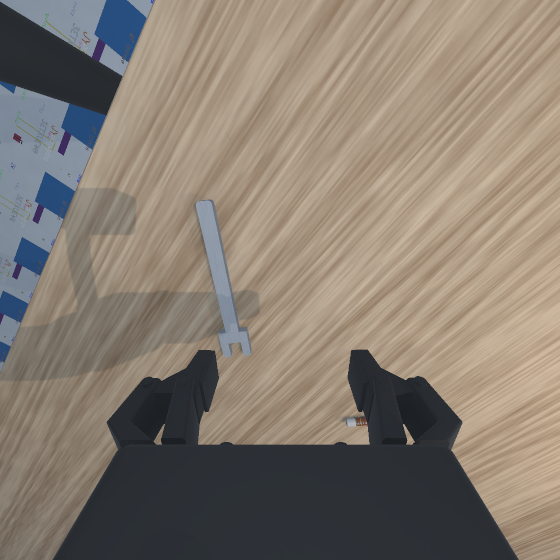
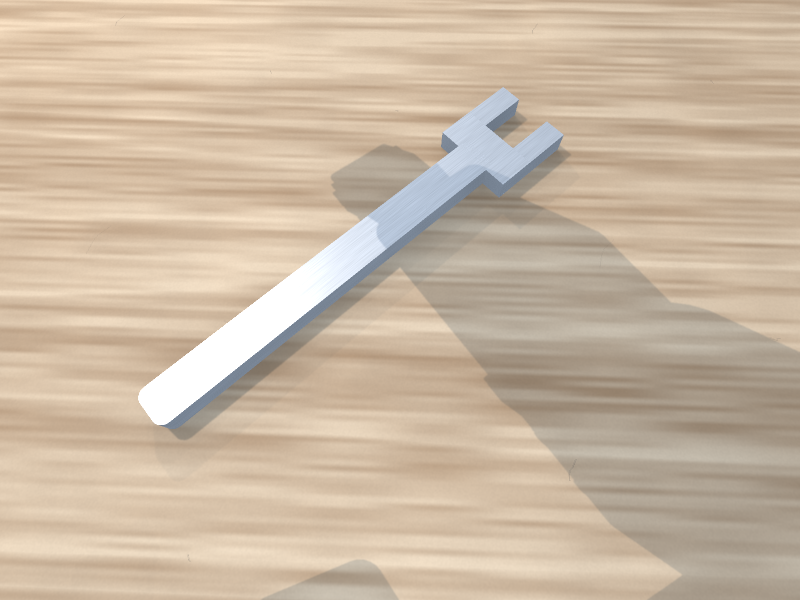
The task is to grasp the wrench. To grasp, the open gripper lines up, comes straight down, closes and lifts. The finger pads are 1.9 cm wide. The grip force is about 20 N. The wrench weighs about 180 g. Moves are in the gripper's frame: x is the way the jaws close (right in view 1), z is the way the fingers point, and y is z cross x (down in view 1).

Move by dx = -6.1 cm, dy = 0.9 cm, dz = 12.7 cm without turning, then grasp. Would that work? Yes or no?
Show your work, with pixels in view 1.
Open fingertips: (187, 281) and (255, 280)
Their height above the table: 0.5 cm
Way in: clear.
The fingers overlap it by 0.4 cm from their tips.
Width at the pads: 1.5 cm
Once gripped, the pads press on it head-on.
Weight: about 180 g
Center of mass: (224, 294), 1.5 cm horizontally from the middle of where it's gripped
The pads can hold that.
Answer: Yes

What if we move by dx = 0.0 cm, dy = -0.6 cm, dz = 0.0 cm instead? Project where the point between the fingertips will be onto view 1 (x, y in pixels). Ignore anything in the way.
(282, 354)

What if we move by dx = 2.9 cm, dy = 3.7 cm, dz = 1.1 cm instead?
(329, 398)

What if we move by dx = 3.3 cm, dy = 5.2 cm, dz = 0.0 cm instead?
(337, 431)

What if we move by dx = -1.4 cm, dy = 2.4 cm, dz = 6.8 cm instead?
(265, 327)
